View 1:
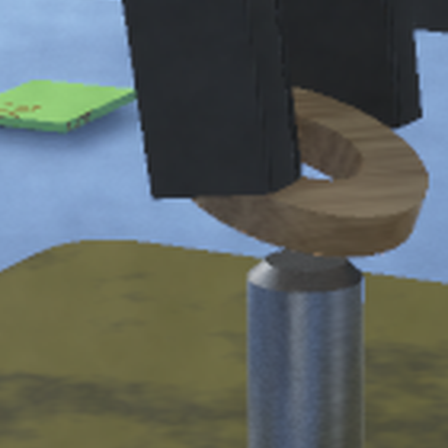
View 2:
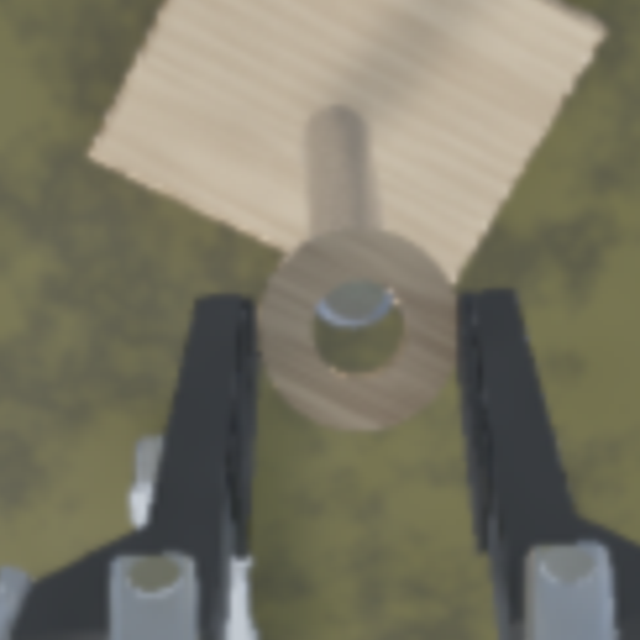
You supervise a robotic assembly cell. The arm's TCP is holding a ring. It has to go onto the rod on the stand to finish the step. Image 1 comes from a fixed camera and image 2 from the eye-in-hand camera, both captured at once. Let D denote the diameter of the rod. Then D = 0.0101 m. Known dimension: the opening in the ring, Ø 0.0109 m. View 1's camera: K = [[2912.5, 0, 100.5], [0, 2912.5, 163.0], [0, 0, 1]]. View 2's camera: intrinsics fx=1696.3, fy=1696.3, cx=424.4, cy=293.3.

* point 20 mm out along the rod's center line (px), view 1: (306, 33)
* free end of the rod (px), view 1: (305, 259)
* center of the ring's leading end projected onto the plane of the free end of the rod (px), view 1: (289, 257)
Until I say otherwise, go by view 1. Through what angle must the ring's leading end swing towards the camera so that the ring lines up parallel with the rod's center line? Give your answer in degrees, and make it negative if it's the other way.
13.0
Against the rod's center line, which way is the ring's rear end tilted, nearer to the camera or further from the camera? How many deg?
nearer, 13.0°
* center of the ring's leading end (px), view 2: (356, 326)
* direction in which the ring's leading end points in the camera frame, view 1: [-0.25, 0.85, 0.46]
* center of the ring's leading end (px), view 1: (289, 188)
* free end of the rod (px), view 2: (353, 292)
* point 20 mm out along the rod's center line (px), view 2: (362, 368)
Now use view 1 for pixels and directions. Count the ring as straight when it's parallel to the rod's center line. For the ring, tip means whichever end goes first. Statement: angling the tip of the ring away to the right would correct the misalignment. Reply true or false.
true
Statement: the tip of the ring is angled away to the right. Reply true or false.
false
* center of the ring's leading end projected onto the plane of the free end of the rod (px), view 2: (353, 304)
